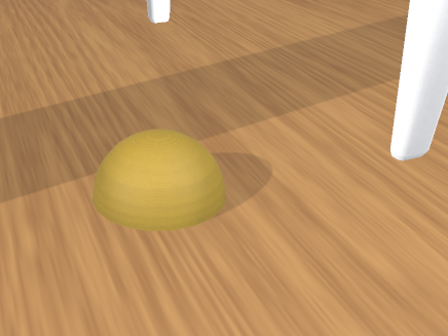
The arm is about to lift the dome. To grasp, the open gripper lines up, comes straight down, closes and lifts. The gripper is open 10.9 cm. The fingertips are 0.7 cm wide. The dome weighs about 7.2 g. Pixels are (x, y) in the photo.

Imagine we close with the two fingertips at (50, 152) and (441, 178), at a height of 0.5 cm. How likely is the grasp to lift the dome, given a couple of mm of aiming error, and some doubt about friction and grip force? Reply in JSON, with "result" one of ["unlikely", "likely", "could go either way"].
{"result": "unlikely"}
